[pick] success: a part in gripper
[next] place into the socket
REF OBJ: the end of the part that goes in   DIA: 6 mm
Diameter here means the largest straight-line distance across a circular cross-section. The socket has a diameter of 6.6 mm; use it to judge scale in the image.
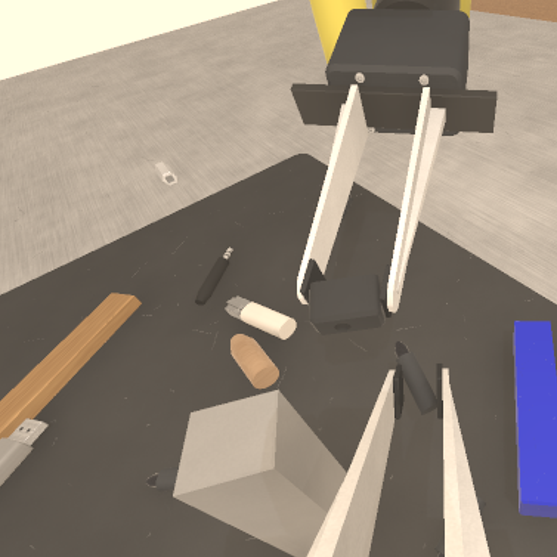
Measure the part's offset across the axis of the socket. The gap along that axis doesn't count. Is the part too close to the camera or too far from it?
Too far
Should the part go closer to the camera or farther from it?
Closer
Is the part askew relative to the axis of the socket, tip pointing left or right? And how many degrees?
Left, 19°
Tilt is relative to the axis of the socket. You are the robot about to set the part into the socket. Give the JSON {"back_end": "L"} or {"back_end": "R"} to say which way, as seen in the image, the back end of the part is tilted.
{"back_end": "R"}
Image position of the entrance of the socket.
(342, 327)
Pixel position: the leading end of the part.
(397, 342)
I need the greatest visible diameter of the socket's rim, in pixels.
17 px
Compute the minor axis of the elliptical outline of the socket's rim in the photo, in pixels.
7 px
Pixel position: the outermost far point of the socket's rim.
(343, 330)
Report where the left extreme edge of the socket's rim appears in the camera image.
(334, 327)
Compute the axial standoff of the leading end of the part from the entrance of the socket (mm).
1.2 mm
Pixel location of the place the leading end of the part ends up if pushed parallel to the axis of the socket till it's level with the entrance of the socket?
(397, 340)
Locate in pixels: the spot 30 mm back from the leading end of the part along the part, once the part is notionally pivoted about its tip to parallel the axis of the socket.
(404, 410)
